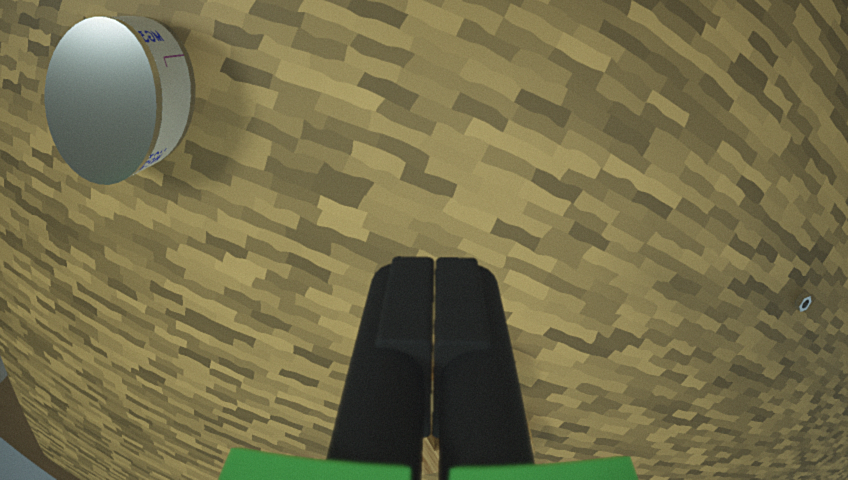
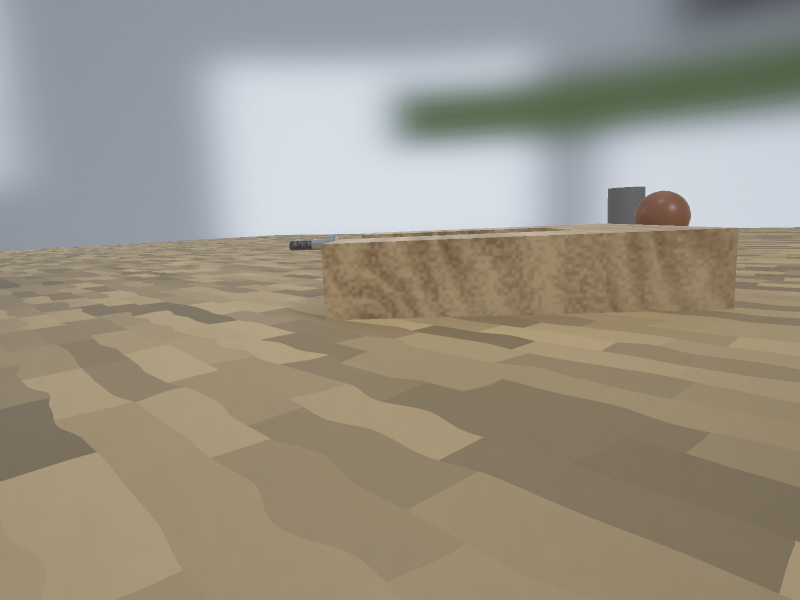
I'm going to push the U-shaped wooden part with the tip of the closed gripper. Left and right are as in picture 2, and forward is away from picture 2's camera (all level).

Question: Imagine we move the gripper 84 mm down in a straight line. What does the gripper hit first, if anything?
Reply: Nothing
